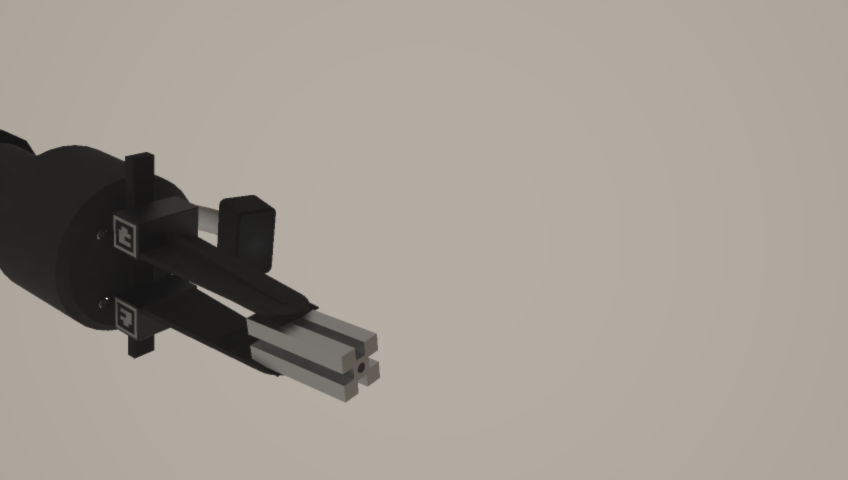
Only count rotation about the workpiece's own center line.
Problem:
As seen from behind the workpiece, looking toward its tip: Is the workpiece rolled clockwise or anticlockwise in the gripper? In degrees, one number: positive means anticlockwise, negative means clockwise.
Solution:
-7

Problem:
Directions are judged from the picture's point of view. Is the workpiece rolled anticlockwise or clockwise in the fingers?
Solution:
Anticlockwise
